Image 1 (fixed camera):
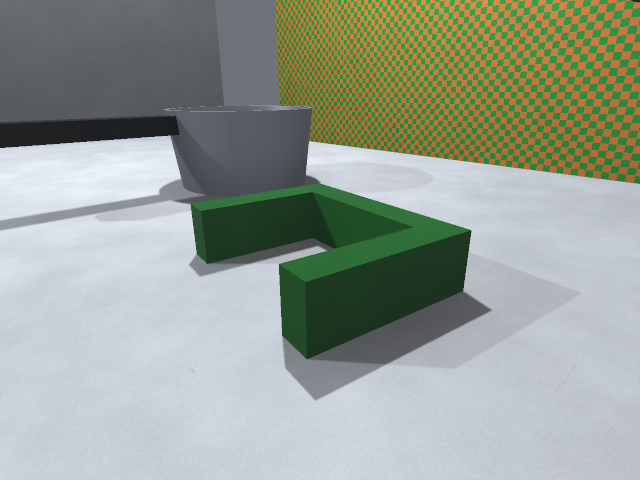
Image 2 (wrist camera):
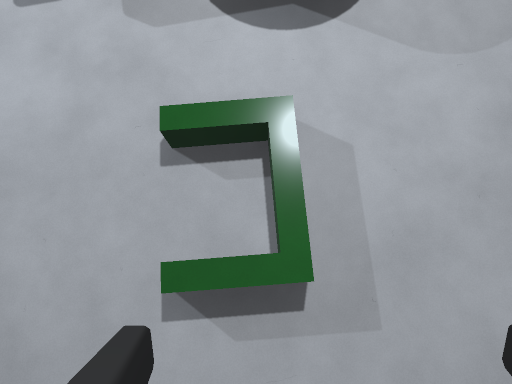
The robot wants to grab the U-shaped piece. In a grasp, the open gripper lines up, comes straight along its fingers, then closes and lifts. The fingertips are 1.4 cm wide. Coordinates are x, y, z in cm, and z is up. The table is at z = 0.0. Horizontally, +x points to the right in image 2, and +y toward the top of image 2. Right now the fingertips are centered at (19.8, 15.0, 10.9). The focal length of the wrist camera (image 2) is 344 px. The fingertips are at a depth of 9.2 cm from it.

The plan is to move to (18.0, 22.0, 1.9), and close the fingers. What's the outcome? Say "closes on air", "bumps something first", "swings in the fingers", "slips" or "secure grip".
secure grip
